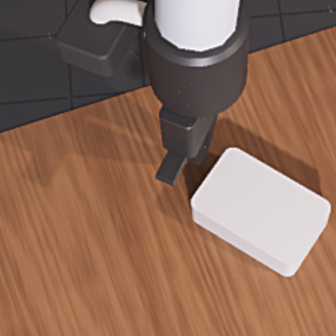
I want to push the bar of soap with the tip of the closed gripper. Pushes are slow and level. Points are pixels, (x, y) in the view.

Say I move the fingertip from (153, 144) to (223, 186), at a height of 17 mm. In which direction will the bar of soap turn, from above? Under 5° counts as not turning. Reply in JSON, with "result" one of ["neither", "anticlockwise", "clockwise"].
{"result": "neither"}
